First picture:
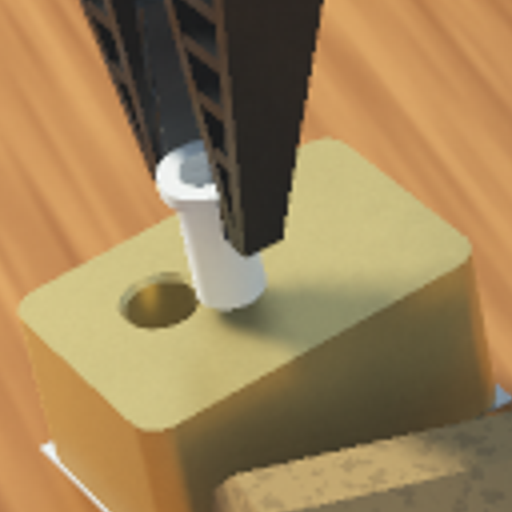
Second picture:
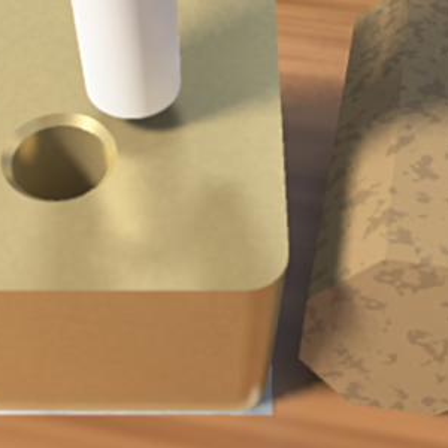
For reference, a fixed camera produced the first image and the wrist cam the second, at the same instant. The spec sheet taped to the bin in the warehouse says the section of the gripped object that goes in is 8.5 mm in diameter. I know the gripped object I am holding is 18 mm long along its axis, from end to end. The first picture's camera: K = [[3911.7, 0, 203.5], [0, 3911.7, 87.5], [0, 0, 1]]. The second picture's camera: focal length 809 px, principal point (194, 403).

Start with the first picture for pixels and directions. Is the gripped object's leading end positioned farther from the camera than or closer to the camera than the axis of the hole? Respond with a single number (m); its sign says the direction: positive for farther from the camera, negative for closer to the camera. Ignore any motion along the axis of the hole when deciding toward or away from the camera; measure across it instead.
-0.003
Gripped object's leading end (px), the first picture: (231, 286)
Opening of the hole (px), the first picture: (161, 300)
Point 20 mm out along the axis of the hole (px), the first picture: (130, 169)
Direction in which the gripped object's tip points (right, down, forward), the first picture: [0.18, 0.79, 0.58]
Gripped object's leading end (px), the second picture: (133, 83)
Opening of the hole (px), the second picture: (58, 156)
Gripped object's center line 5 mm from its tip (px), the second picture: (128, 36)
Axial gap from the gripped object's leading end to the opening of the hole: 0.003 m
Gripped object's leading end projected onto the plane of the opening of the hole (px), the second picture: (135, 104)
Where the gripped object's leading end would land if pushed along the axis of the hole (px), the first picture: (234, 302)
